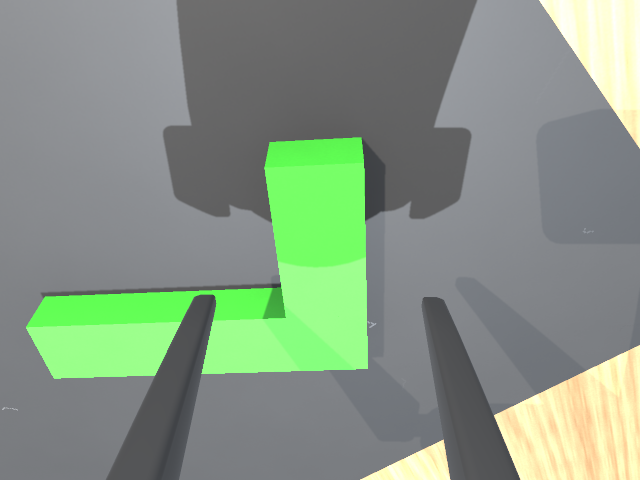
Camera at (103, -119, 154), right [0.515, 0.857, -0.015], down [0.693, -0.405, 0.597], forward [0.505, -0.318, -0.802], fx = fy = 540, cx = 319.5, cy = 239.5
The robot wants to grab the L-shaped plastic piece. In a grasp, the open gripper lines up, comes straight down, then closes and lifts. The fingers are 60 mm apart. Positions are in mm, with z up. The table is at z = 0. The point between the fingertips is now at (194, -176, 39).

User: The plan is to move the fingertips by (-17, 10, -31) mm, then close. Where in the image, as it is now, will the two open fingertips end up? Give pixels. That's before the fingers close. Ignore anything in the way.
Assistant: (224, 187) and (414, 189)

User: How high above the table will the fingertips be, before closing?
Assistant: 8 mm

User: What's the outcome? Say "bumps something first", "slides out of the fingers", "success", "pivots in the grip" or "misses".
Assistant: success
